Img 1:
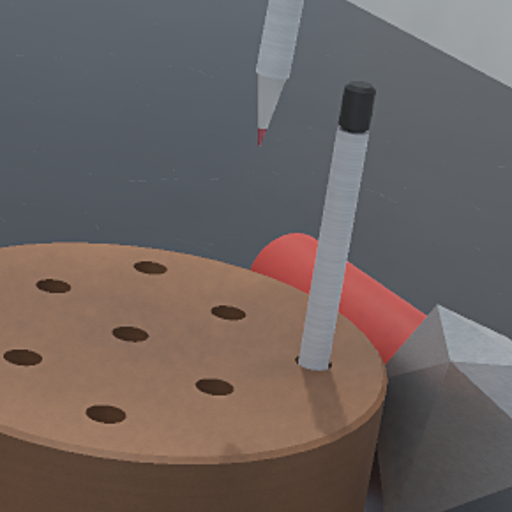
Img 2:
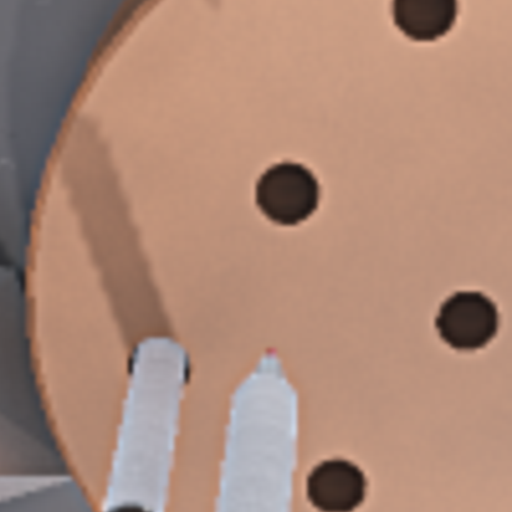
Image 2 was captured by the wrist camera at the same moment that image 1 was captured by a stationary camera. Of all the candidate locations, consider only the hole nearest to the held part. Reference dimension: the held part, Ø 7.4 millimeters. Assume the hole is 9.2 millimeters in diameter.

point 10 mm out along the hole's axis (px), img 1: [220, 348]
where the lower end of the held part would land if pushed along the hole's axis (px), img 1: [223, 382]
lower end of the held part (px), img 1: [259, 145]
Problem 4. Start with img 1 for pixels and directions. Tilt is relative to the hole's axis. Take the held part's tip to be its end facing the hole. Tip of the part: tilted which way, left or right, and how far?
2° to the left
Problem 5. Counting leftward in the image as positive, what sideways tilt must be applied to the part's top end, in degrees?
2°
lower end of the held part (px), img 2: [271, 350]
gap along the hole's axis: 5.86 cm
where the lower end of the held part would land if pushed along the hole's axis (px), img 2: [278, 215]
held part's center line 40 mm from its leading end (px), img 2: [254, 496]
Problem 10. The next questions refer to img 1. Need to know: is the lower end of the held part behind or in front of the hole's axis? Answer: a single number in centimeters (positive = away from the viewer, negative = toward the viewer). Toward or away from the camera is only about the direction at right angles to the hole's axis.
+0.29
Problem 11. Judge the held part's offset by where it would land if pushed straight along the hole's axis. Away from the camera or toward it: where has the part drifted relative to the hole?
Away from it
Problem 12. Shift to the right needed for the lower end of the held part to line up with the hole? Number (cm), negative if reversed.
-0.19
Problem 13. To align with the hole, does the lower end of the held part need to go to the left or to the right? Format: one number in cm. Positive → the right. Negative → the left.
-0.19
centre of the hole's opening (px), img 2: [287, 193]
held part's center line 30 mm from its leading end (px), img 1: [284, 11]
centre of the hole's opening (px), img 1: [214, 386]
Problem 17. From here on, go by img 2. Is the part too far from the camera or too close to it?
Too far from the camera, by 3.2 mm.
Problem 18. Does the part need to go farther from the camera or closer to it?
Closer to the camera, by 3.2 mm.
